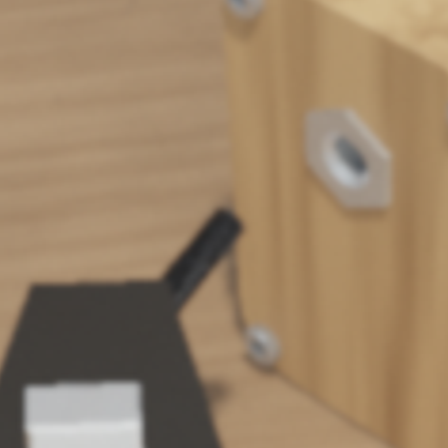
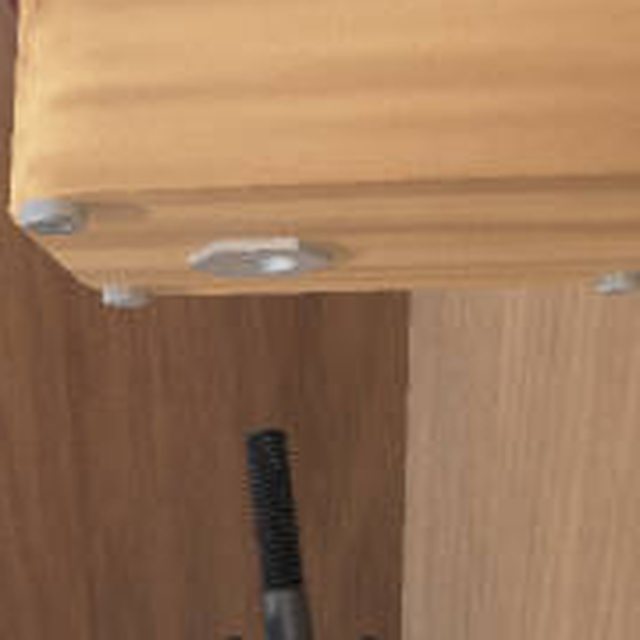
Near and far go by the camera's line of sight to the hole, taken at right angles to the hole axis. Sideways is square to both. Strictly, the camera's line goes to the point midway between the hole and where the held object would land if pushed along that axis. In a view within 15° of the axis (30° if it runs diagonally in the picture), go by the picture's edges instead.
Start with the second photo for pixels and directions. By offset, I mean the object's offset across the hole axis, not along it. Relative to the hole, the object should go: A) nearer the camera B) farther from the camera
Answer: A
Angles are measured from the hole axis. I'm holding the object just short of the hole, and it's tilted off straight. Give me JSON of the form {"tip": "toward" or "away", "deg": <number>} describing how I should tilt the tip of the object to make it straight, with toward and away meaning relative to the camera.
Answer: {"tip": "toward", "deg": 12.1}
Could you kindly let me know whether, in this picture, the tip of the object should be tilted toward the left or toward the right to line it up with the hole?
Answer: The tip should be tilted toward the right.
